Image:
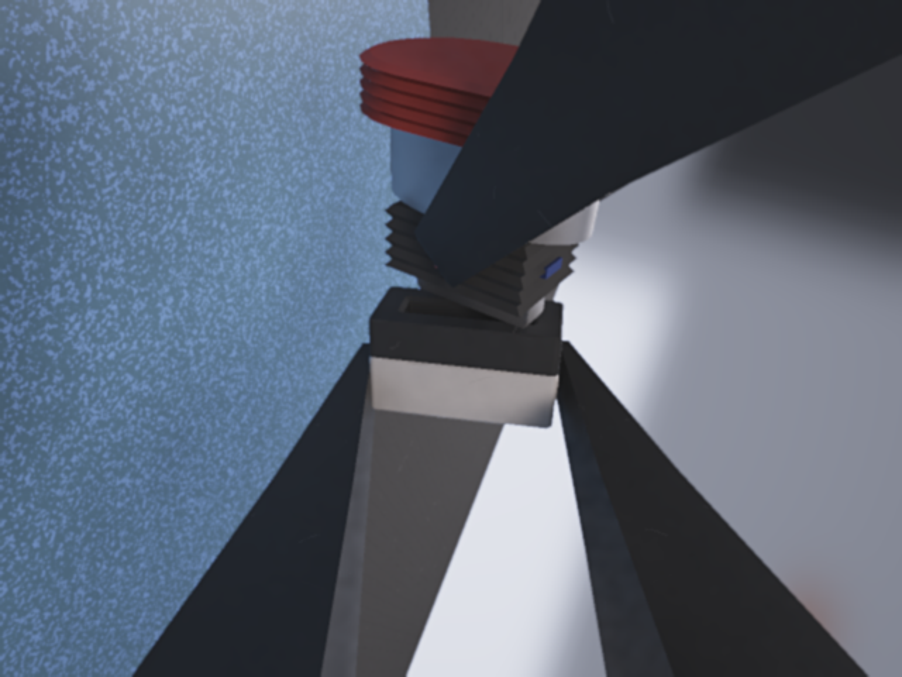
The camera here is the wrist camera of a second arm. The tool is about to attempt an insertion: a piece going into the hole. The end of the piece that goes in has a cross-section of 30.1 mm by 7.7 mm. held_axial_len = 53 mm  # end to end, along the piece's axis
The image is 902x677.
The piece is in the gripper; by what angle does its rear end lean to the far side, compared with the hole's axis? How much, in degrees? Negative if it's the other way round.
-7

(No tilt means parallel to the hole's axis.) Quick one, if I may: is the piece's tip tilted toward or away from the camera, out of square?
Away

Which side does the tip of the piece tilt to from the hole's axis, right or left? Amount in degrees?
2° left

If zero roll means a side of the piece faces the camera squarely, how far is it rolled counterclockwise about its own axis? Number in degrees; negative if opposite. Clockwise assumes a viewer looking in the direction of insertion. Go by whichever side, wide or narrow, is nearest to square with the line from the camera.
-30

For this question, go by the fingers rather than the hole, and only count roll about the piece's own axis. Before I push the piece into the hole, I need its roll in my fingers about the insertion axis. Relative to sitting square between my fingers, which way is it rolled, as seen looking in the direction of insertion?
Counterclockwise

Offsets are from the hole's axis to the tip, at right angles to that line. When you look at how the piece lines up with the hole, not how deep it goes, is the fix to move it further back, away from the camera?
No

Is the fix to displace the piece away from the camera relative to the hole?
No

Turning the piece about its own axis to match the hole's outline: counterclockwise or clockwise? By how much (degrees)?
24° counterclockwise

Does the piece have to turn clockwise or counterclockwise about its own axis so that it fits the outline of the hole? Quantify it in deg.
24° counterclockwise
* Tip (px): (477, 301)
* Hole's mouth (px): (469, 309)
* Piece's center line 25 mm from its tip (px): (486, 199)
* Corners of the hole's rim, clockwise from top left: (409, 297), (535, 309), (533, 323), (402, 310)
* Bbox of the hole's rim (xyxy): [402, 297, 535, 323]
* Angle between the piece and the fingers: 40°
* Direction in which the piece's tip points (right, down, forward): [-0.06, 0.83, 0.55]
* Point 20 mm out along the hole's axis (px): (473, 226)
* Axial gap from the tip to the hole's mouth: 1.8 mm
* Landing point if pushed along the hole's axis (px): (477, 307)
